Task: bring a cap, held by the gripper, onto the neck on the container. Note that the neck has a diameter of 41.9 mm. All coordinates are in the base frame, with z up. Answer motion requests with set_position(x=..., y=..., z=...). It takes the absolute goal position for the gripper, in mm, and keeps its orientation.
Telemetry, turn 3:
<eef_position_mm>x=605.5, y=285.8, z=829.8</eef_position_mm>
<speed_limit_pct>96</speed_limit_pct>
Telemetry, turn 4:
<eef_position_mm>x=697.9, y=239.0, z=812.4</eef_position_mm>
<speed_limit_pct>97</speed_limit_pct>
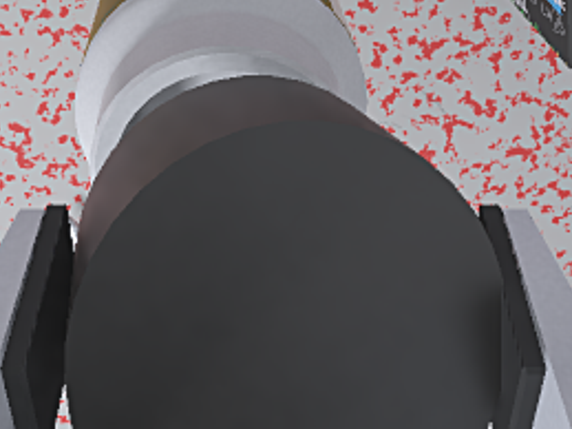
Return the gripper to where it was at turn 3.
set_position(x=605.5, y=285.8, z=829.8)
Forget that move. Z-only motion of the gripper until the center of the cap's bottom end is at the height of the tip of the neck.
set_position(x=697.9, y=239.0, z=794.2)
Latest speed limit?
97%
